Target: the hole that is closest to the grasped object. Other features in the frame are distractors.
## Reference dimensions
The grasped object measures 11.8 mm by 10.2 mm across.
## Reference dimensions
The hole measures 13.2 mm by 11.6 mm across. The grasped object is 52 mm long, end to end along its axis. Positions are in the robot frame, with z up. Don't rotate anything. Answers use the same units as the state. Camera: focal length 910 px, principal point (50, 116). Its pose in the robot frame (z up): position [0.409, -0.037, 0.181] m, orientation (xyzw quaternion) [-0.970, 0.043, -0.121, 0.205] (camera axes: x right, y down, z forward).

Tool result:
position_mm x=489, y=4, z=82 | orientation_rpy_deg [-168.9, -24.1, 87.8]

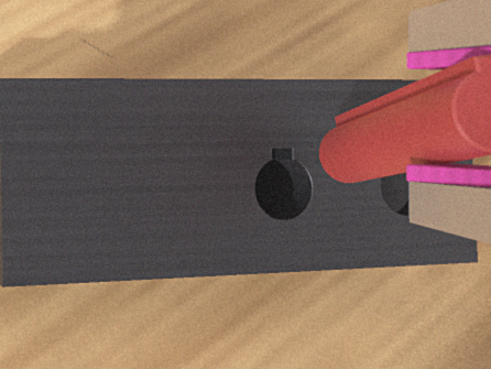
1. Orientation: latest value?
[-168.9, -24.1, 87.8]
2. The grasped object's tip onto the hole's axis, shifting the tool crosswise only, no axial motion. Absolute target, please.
x=482, y=-1, z=80
